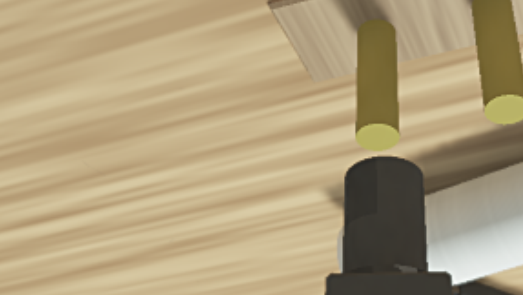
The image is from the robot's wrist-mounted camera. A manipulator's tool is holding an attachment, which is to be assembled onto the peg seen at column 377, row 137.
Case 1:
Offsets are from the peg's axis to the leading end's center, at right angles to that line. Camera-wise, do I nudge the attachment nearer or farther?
farther
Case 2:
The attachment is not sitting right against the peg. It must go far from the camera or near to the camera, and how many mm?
Far from the camera, by 13 mm.
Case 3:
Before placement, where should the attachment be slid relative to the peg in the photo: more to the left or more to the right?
It should be slid more to the left.
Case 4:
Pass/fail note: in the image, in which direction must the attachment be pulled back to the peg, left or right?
Left
